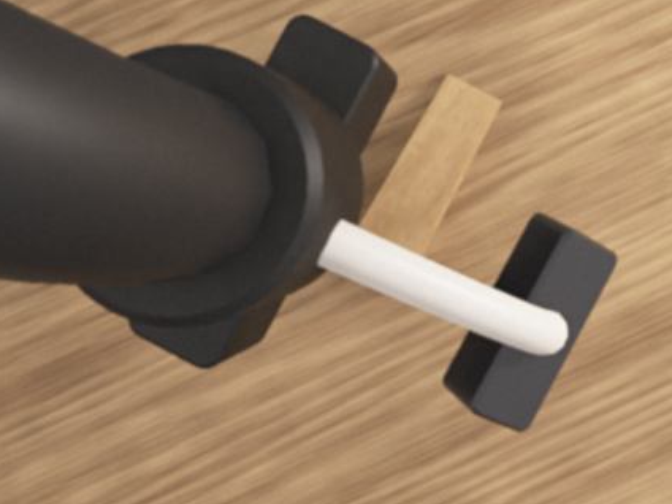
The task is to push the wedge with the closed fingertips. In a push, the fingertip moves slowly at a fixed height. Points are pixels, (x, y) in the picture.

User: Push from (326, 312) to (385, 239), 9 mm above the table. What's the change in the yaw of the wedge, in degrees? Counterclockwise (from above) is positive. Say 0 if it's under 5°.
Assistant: 0
